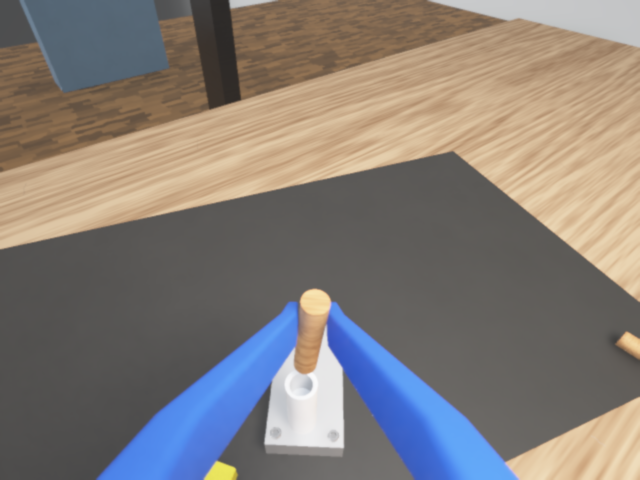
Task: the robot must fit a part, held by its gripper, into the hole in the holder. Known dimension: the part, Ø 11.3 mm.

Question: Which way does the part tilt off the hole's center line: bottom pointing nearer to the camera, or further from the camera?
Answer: further
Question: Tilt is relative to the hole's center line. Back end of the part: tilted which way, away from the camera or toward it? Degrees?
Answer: Toward the camera, 5°
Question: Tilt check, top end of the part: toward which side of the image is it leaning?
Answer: Right
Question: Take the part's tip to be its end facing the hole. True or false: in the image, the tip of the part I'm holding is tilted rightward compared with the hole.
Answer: False
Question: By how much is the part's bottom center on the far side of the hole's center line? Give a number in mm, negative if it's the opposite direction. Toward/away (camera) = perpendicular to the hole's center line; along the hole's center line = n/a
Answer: 5.4
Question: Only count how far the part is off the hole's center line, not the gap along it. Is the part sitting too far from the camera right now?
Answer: Yes
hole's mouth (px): (301, 383)
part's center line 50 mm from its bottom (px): (314, 306)
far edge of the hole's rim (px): (301, 372)
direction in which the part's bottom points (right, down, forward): [-0.09, 0.66, 0.75]
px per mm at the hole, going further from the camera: 2.0
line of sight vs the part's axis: 25 degrees
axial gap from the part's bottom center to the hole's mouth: 9.8 mm
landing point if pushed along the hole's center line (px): (305, 373)
